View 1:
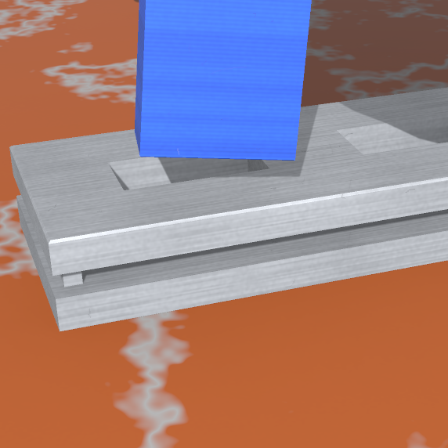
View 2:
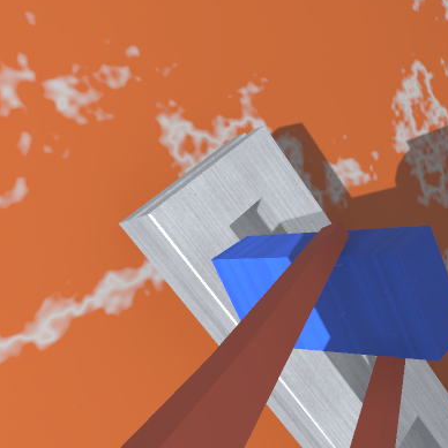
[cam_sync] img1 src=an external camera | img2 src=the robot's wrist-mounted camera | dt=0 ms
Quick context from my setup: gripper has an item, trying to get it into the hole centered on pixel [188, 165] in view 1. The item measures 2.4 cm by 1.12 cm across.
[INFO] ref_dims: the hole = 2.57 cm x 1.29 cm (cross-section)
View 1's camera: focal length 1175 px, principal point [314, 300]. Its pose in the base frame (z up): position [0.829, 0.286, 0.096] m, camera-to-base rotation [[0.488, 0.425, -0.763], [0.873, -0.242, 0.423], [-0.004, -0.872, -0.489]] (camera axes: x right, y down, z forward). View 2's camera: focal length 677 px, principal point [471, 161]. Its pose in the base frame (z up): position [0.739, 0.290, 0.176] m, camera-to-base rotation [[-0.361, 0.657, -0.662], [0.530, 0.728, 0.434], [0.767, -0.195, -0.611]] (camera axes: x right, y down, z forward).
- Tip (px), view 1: [213, 146]
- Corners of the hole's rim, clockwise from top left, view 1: [107, 162], [247, 142], [269, 168], [123, 190]
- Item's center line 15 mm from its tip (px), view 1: [220, 53]
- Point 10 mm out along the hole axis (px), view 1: [184, 111]
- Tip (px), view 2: [248, 290]
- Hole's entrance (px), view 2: [272, 248]
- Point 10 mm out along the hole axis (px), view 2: [295, 244]
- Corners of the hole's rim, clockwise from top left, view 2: [229, 225], [261, 197], [312, 268], [284, 299]
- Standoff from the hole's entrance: 1.05 cm
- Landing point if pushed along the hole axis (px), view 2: [225, 293]
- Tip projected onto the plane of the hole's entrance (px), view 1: [216, 207]
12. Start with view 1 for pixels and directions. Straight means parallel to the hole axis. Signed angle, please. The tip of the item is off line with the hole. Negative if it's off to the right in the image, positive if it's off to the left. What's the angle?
6°
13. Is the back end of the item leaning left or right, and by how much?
Right, 6°
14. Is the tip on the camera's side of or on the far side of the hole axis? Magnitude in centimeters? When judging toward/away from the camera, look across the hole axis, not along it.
1.79 cm to the camera's side
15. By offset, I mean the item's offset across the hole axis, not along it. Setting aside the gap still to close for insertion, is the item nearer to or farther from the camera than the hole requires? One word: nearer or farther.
nearer
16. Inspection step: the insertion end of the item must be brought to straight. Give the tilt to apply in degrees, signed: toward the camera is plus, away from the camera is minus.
-2°
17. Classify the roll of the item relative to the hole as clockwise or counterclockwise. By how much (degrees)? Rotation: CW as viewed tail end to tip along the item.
9 degrees clockwise
